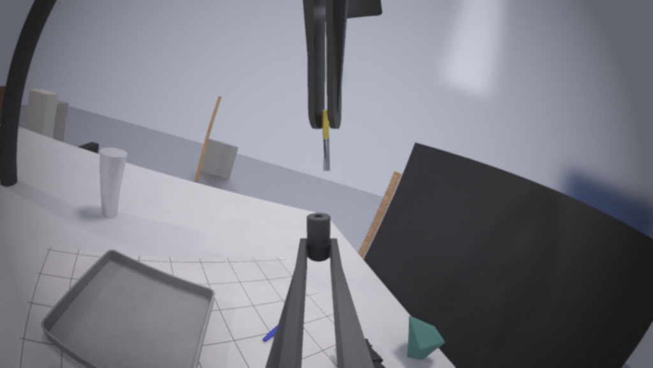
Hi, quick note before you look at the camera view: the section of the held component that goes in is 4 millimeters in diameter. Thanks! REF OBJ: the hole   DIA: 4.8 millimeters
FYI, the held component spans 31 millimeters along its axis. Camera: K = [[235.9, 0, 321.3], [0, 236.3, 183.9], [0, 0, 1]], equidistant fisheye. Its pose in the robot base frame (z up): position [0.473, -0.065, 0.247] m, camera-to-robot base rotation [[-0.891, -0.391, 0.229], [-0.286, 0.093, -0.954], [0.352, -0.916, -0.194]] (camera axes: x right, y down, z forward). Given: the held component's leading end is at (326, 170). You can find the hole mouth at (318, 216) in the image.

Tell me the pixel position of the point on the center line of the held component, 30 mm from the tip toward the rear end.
(325, 111)

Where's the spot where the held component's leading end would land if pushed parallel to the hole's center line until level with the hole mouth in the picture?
(326, 215)

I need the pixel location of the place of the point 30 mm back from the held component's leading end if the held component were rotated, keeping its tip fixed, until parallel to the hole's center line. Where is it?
(326, 111)

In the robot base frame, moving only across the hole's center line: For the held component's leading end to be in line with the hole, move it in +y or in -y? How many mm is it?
+y, 3 mm

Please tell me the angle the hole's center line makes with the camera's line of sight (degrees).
73°

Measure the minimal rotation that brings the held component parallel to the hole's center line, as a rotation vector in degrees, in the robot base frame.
[1, -2, 0]

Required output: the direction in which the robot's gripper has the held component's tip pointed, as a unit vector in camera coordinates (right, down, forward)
[0.03, 0.98, 0.17]

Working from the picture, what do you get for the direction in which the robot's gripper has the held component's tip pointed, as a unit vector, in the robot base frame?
[-0.37, -0.08, -0.92]

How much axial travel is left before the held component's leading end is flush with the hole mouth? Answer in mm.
23 mm

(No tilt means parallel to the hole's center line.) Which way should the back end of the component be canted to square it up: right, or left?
It should be canted right.

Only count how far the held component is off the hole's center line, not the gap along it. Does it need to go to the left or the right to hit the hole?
left

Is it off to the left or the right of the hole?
right

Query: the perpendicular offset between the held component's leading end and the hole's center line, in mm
4 mm

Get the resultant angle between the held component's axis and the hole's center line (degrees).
2°
